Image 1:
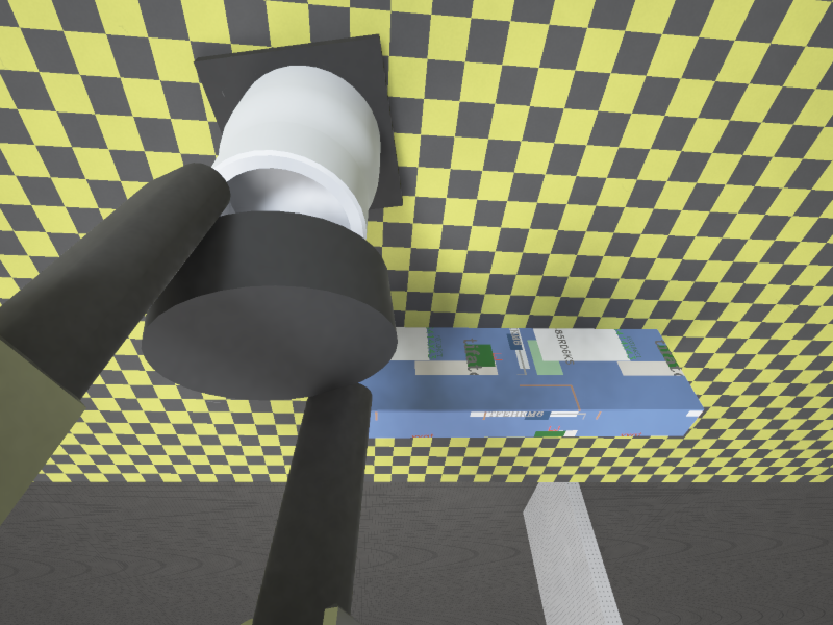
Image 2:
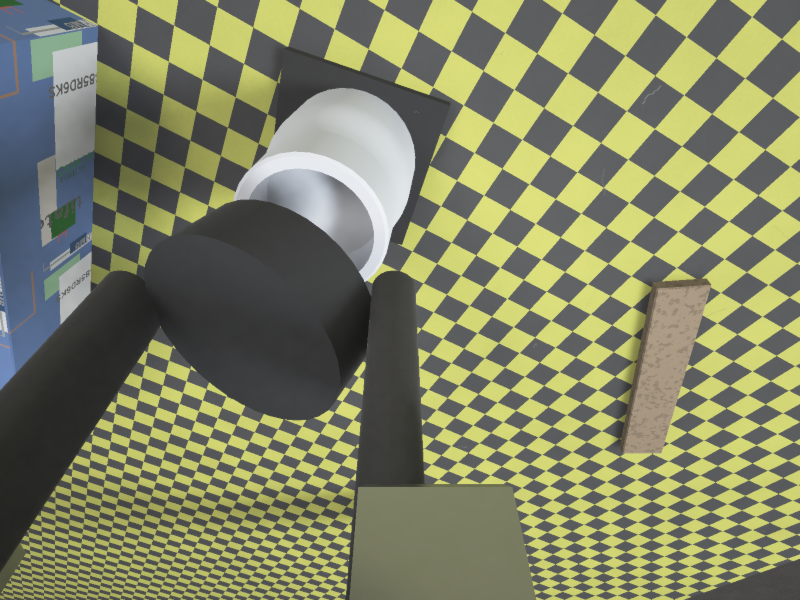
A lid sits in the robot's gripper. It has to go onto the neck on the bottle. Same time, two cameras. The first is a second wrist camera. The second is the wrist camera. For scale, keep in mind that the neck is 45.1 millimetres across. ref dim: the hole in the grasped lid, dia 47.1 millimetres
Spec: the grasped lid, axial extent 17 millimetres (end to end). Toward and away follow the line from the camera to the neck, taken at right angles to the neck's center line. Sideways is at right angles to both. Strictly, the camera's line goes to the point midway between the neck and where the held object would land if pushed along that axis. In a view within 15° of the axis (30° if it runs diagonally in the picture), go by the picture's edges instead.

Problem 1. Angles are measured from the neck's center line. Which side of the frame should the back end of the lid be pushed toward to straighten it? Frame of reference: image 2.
Right
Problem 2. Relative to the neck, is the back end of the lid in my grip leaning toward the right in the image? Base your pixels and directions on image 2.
No
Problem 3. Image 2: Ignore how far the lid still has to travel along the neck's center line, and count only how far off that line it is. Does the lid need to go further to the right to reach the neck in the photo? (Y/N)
N
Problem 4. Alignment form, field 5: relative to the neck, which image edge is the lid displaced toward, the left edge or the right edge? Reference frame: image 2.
Right edge
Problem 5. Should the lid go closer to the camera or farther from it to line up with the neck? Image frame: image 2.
Closer
